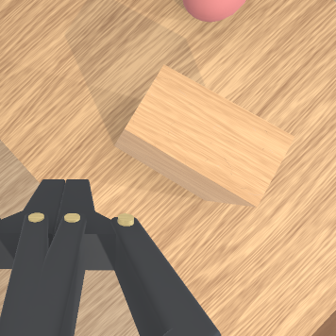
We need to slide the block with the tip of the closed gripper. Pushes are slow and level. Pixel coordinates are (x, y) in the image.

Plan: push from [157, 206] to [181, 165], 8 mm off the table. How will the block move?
It slides, and turns counterclockwise by about 20° (seen from above).
